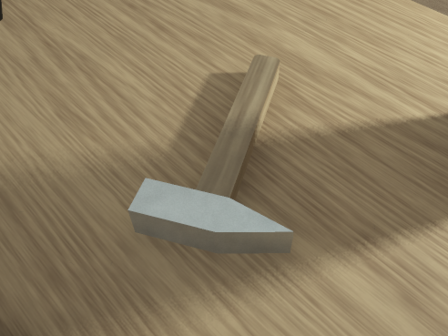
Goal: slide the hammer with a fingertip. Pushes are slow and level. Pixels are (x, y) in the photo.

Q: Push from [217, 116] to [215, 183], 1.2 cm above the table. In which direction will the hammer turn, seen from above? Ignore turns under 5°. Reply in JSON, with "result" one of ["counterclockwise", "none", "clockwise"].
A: {"result": "clockwise"}

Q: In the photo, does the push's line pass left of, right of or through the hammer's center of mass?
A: Right of it

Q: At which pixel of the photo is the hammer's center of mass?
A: [204, 209]
